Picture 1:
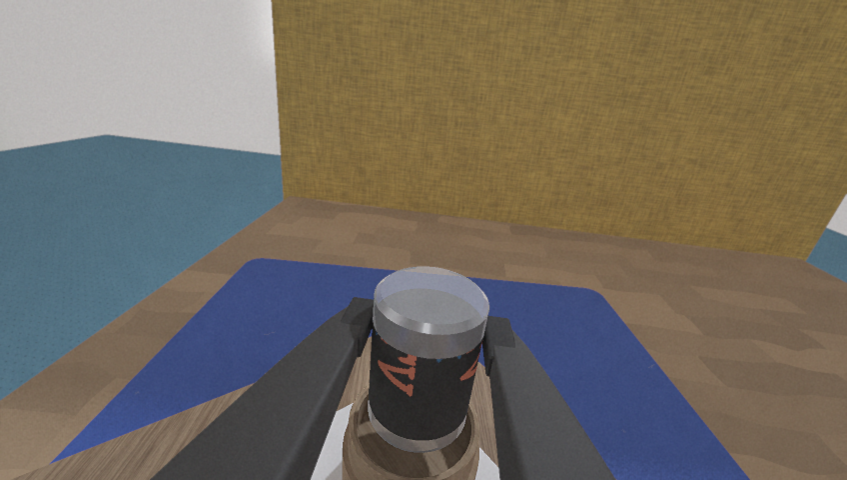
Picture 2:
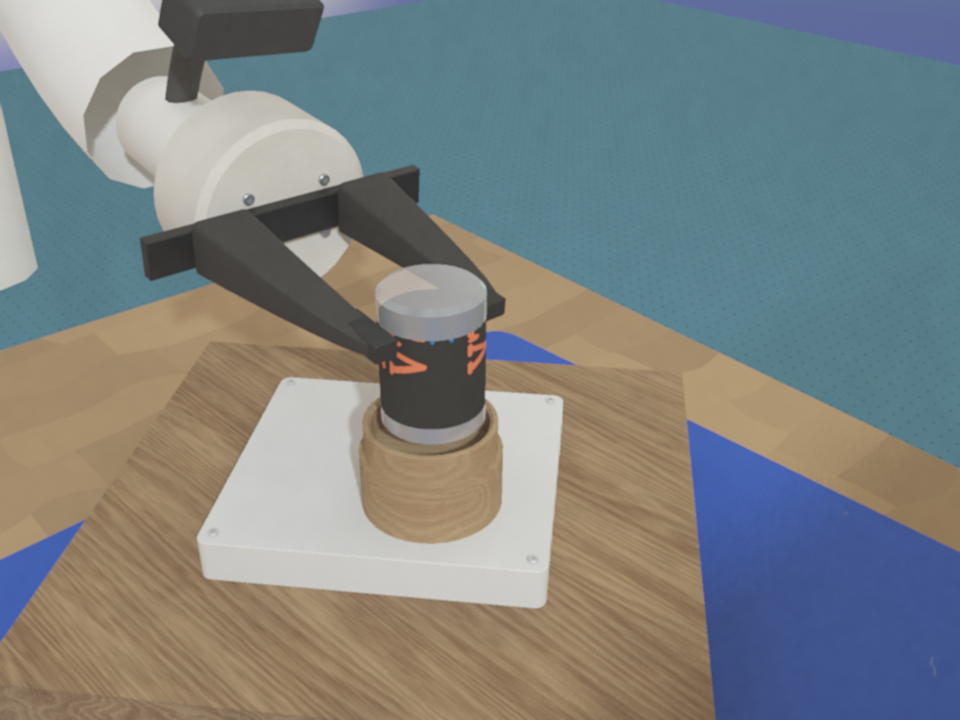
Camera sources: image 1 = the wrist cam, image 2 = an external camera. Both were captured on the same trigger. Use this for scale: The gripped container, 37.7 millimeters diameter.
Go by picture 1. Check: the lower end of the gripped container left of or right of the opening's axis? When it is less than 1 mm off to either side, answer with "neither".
neither
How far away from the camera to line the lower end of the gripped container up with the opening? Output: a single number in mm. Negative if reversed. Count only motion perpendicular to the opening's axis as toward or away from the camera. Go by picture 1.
-2.4
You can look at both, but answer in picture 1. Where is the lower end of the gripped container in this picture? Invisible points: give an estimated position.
(416, 409)
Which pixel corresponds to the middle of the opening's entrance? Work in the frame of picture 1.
(414, 417)
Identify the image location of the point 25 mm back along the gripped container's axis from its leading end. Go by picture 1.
(423, 360)
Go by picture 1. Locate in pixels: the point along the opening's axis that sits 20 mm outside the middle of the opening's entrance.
(419, 378)
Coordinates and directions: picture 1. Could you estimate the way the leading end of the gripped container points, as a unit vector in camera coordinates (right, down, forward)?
[-0.10, 0.91, 0.41]
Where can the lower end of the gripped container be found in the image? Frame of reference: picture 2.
(433, 418)
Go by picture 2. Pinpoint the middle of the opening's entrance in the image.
(430, 418)
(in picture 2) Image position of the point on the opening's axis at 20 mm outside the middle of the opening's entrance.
(429, 371)
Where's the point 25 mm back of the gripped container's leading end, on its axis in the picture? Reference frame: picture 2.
(432, 359)
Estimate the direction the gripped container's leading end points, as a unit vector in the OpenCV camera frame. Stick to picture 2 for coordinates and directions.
[-0.01, 0.86, 0.51]
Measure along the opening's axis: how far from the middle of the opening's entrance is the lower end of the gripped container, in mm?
1.4 mm
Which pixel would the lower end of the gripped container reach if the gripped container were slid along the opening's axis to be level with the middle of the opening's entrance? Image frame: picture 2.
(433, 421)
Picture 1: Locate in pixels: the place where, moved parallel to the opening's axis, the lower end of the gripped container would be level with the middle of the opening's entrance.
(416, 412)
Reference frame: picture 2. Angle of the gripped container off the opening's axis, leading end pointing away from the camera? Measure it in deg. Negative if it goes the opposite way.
0.1
